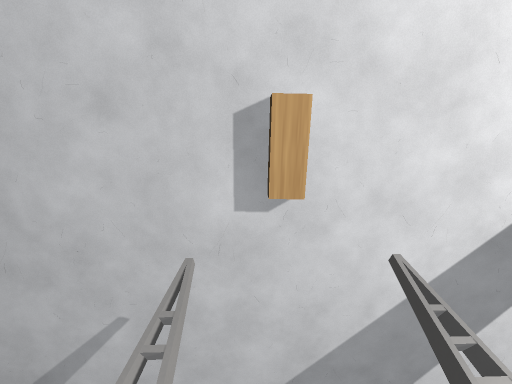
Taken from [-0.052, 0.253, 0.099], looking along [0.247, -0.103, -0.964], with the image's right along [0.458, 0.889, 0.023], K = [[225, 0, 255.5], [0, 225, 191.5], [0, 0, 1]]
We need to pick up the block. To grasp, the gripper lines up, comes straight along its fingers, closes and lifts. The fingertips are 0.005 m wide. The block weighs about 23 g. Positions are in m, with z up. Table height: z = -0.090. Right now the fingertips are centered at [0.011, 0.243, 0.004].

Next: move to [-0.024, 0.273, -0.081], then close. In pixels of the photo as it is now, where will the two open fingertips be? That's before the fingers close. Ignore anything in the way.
[229, 150] and [348, 149]

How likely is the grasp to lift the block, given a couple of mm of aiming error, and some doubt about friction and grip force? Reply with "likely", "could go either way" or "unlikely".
likely

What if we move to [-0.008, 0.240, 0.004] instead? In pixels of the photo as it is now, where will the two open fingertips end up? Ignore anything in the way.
[166, 231] and [371, 227]

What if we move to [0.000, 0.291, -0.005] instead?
[272, 191] and [466, 189]

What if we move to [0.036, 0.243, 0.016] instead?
[216, 319] and [423, 314]

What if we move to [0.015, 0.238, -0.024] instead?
[201, 245] and [357, 242]
